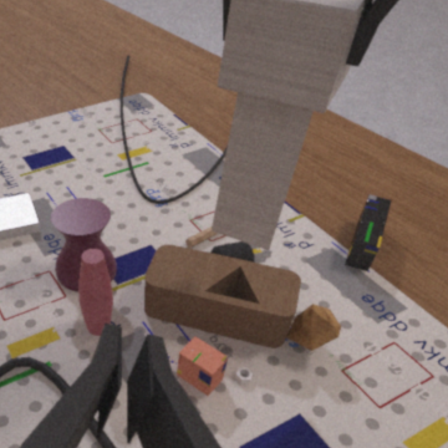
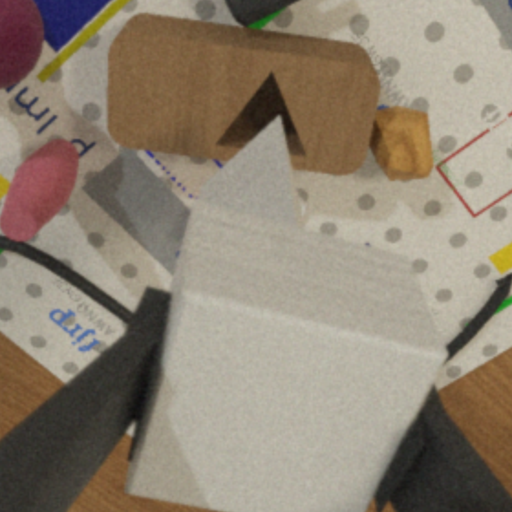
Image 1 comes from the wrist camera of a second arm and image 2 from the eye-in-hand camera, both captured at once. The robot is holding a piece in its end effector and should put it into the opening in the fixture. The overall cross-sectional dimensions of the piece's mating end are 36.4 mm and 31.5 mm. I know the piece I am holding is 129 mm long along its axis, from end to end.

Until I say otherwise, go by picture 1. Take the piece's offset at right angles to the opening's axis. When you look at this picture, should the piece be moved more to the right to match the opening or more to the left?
right
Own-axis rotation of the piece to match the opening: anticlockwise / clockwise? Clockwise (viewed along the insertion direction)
Anticlockwise
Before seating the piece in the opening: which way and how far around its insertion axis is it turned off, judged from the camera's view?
clockwise 9°
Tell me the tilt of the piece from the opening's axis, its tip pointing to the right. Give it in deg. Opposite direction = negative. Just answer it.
-2
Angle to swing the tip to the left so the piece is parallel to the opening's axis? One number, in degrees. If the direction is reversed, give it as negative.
-2
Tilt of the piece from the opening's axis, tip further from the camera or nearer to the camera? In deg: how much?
Nearer, 1°
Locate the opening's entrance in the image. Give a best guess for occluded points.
(234, 286)
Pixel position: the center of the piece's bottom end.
(245, 230)
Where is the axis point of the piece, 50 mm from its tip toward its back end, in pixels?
(264, 156)
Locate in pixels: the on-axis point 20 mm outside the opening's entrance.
(239, 264)
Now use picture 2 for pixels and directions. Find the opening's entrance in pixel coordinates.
(264, 125)
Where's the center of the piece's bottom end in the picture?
(261, 173)
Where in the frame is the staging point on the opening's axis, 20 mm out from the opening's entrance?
(264, 143)
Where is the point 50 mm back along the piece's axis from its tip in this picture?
(265, 240)
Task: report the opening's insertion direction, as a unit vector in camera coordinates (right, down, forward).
[-0.01, -0.53, 0.85]
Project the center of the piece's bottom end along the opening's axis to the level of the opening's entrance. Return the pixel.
(261, 125)
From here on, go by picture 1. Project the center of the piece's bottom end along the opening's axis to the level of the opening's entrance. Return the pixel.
(233, 286)
